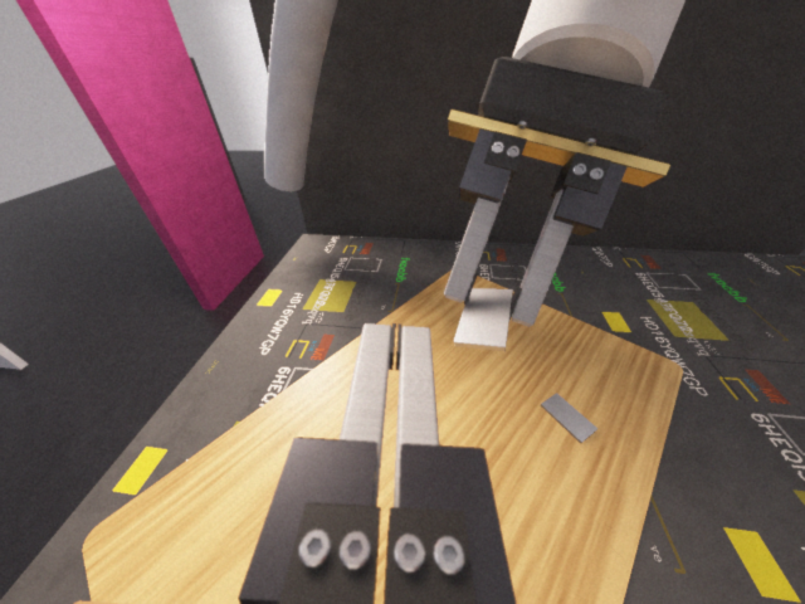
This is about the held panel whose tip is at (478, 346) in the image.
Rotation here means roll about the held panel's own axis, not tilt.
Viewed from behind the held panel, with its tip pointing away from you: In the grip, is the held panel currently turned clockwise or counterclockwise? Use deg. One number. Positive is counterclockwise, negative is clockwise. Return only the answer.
-23
